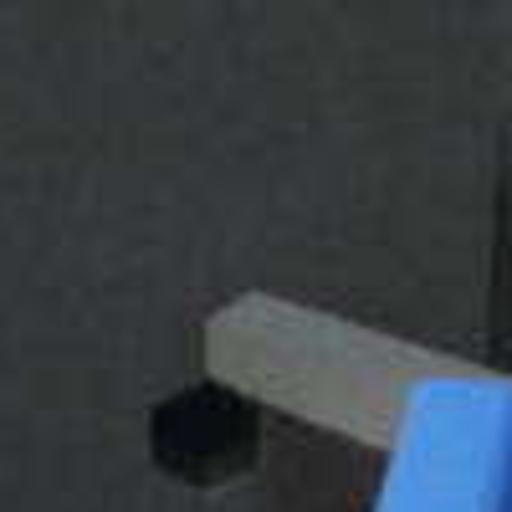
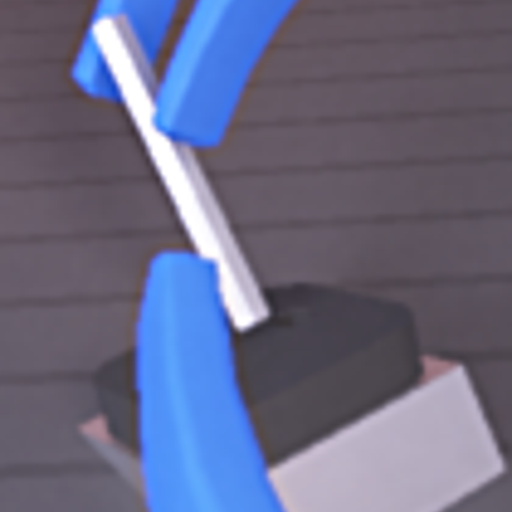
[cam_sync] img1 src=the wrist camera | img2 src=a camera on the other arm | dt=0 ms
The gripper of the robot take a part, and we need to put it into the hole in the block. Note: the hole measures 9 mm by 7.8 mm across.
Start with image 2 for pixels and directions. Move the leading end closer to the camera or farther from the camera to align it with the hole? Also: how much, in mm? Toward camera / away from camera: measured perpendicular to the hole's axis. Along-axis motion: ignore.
2.2 mm farther
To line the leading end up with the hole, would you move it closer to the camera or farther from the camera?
Farther
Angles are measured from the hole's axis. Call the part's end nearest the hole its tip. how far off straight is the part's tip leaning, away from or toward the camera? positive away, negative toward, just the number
-18°
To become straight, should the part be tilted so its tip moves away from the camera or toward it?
It should be tilted so its tip moves away from the camera.
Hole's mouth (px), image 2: [292, 317]
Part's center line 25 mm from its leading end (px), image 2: [202, 216]
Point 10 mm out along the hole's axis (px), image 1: [219, 472]
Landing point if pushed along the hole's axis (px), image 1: [247, 339]
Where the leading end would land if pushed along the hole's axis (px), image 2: [255, 329]
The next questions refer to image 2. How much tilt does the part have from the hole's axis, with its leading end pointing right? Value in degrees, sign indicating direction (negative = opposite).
13
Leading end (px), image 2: [254, 323]
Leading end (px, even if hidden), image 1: [249, 342]
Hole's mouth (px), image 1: [208, 438]
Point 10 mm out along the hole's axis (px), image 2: [282, 273]
